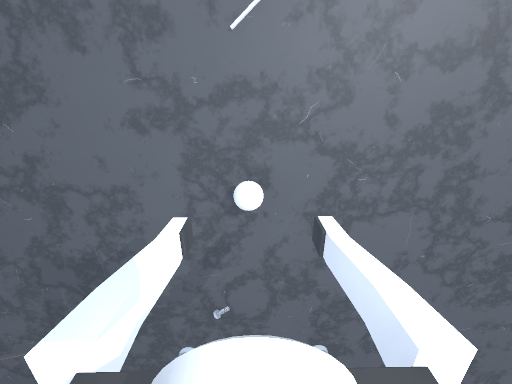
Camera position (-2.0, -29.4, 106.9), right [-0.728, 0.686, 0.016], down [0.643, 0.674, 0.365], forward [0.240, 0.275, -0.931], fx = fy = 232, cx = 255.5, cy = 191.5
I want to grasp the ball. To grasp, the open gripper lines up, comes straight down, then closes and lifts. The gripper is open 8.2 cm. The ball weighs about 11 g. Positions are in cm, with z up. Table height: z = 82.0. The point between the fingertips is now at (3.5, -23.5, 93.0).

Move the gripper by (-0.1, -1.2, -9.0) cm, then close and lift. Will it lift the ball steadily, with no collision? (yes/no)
no
